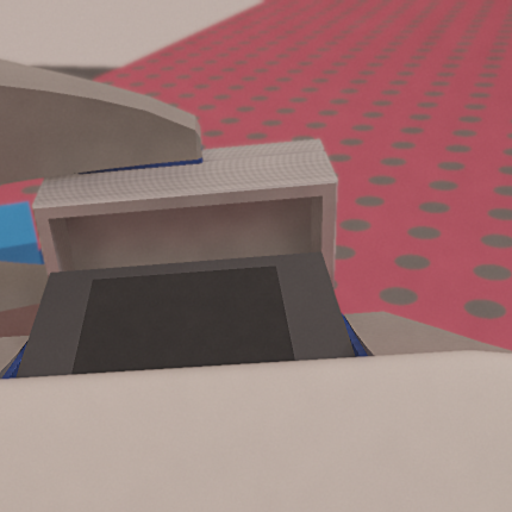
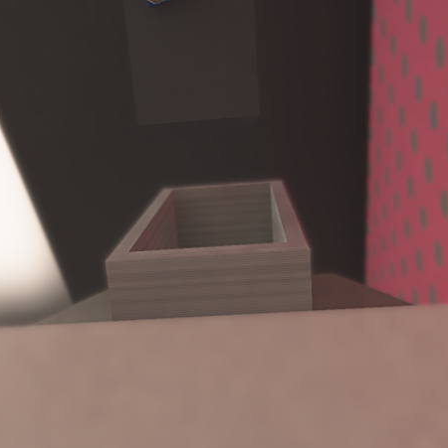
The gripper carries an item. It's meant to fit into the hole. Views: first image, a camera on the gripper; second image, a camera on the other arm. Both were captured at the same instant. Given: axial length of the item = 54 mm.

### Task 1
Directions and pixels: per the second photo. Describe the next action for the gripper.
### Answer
It's lined up and straight, so slide it straight in.

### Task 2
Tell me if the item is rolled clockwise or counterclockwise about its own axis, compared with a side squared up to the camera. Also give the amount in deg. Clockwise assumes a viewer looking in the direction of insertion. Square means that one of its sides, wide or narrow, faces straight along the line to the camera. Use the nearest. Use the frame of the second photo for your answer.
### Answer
Clockwise, 3.4°
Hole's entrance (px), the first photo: (187, 256)
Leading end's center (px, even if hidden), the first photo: (187, 297)
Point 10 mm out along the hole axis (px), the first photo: (187, 282)
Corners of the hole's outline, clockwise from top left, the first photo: (48, 218), (322, 195), (320, 293), (67, 311)
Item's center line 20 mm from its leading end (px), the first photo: (186, 364)
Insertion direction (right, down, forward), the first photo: [0.04, -0.56, 0.83]
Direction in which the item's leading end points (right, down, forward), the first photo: [0.04, -0.56, 0.83]
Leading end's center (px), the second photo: (208, 121)
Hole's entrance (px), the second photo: (215, 209)
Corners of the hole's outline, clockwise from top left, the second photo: (172, 189), (270, 182), (287, 242), (128, 252)
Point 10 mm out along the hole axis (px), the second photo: (211, 152)
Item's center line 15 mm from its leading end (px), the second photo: (201, 27)
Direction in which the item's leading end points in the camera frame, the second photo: [0.08, 0.96, 0.28]
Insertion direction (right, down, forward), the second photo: [0.08, 0.96, 0.28]
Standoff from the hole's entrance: 0.015 m
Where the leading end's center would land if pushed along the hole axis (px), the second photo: (215, 209)
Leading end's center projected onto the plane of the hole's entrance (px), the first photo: (187, 256)
